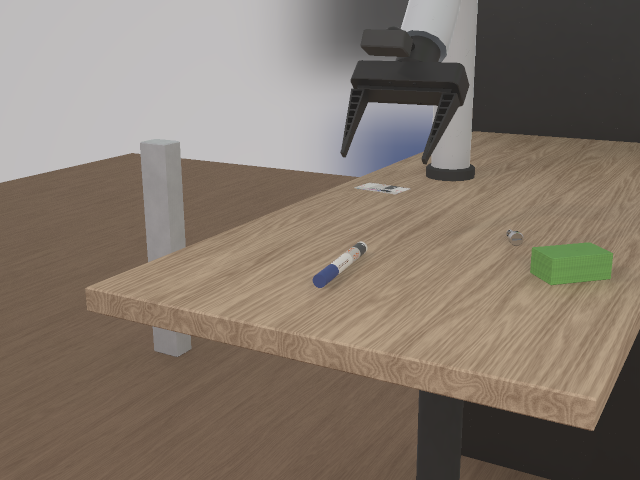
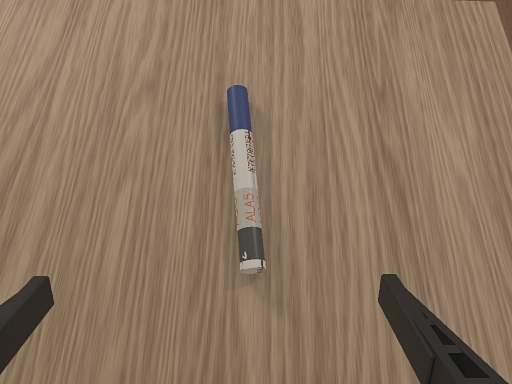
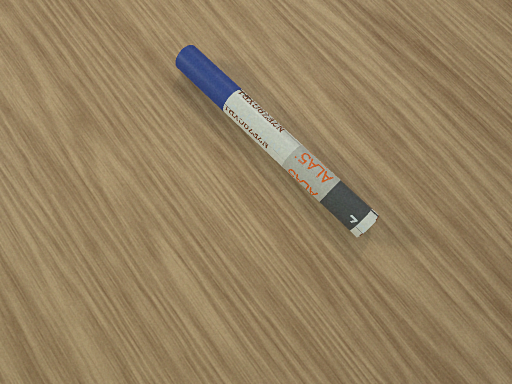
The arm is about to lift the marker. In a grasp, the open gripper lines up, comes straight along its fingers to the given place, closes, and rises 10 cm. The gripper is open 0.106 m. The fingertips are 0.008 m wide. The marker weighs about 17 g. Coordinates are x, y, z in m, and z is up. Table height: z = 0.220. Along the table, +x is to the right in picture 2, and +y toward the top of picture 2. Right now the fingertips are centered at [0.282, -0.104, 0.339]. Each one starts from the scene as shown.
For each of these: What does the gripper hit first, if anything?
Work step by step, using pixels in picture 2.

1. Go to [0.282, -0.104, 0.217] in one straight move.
Path of the gripper's tip: [217, 288] to [231, 327]
Height above the table: 0.119 m to -0.003 m
After 0.117 m, a finger hits the table at [320, 332].
Answer: The table

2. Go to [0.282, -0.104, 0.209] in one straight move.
Path of the gripper's tip: [217, 288] to [232, 328]
Height above the table: 0.119 m to -0.011 m
After 0.117 m, a finger hits the table at [320, 332].
Answer: The table
